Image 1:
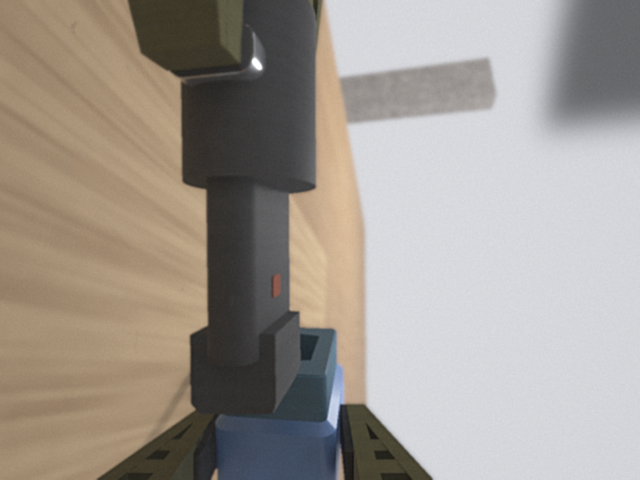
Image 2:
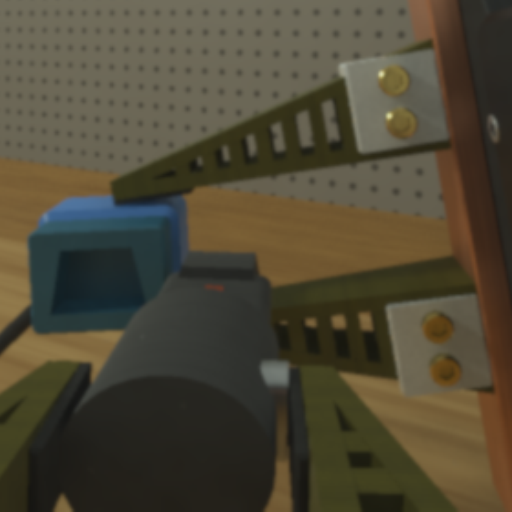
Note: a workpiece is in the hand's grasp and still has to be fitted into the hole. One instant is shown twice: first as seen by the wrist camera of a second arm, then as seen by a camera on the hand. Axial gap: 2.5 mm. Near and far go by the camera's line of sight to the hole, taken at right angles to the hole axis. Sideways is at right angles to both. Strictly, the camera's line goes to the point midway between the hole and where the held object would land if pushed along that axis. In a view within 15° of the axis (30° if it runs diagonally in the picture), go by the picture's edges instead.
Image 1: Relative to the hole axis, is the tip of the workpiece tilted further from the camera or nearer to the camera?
Nearer
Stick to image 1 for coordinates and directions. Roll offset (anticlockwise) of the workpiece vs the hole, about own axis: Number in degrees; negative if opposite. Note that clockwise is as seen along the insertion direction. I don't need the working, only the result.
-4
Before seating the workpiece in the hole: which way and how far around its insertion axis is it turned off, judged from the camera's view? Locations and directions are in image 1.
clockwise 4°
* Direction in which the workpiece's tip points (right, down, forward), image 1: [0.00, 1.00, 0.02]
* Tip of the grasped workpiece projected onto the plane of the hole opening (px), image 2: (223, 271)
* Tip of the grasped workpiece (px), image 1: (255, 391)
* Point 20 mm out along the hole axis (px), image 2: (61, 328)
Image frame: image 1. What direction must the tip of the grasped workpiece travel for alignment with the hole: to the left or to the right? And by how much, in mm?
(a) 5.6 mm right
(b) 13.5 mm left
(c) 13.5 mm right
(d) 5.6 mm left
a
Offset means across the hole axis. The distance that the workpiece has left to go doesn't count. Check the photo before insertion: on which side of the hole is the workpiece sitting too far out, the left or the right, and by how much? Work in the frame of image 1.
The left, 5.6 mm
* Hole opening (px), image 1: (287, 345)
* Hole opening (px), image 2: (97, 281)
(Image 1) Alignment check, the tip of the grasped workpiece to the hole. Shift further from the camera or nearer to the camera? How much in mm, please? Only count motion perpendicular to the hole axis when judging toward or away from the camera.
Further, 22.5 mm
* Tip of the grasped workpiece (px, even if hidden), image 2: (223, 276)
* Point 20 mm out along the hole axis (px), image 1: (286, 251)
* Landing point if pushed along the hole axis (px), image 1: (255, 408)
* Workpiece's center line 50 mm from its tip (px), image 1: (252, 31)
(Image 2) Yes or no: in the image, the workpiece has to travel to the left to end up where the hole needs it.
Yes
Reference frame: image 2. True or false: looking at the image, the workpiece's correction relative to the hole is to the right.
False
